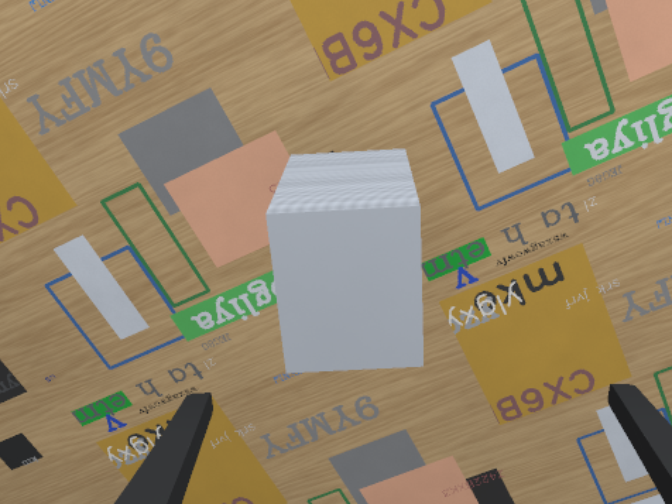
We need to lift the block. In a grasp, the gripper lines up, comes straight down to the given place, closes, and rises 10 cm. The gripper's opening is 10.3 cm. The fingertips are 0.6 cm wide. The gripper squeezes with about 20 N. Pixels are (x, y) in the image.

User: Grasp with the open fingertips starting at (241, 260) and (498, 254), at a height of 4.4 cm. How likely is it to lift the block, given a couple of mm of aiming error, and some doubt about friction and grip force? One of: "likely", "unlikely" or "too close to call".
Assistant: likely
